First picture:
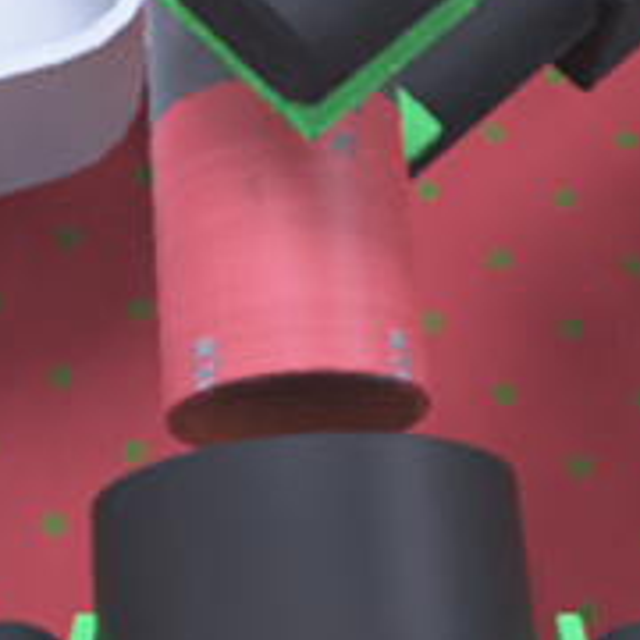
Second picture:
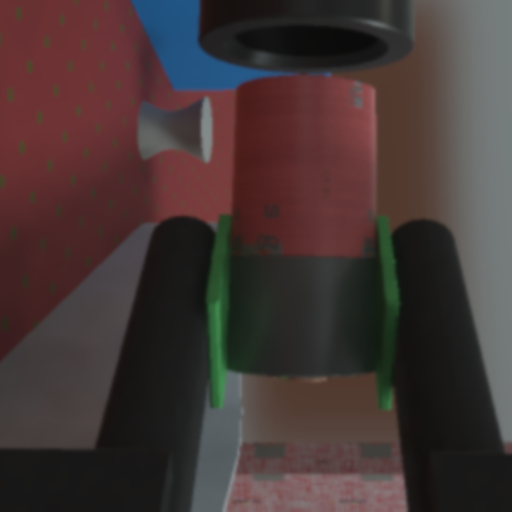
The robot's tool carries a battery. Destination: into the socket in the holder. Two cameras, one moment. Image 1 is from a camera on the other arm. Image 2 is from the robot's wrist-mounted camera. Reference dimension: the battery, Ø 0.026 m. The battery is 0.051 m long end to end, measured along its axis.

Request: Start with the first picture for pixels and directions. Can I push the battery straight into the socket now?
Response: Yes. It's lined up and straight, so push it straight in.
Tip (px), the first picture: (298, 419)
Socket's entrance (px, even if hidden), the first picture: (304, 497)
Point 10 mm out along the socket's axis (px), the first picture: (297, 398)
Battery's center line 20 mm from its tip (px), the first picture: (284, 231)
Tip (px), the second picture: (305, 89)
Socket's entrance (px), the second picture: (306, 48)
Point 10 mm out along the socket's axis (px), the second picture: (305, 100)
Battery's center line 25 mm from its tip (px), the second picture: (303, 225)
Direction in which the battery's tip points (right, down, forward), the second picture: [0.01, -0.97, 0.24]
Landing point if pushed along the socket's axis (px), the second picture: (306, 48)
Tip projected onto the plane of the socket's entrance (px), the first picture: (304, 497)
